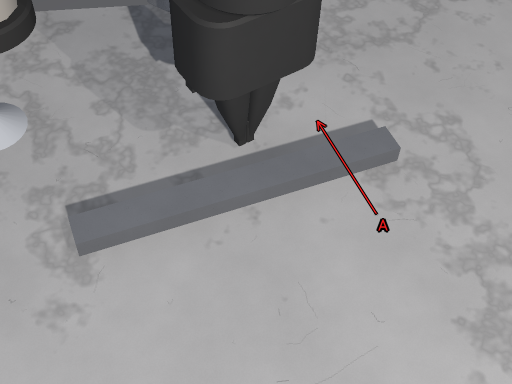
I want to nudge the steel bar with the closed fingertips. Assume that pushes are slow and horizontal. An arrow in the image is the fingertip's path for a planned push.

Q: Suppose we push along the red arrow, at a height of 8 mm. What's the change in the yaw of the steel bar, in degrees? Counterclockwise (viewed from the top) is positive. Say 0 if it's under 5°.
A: 23
